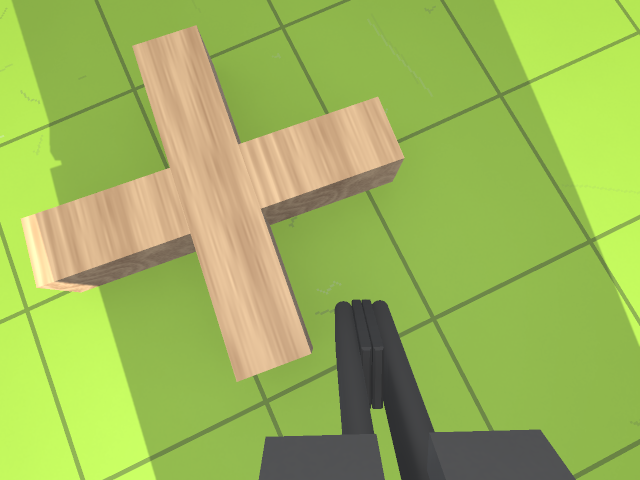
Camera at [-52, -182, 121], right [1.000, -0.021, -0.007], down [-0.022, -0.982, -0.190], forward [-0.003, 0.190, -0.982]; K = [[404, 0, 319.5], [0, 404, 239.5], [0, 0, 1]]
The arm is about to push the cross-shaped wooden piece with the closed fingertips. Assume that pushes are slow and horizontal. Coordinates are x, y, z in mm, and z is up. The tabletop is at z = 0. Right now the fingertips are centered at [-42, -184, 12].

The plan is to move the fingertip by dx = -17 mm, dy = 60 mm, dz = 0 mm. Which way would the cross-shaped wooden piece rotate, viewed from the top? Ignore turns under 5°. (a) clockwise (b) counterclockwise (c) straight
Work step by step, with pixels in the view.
The push goes from [360, 325] to [296, 117].
In the view, it goes mostly up.
The center of mass is at [223, 198].
The push's line passes right of the center of mass.
Pushing up, right of the center of mass, turns it counterclockwise.
Answer: b
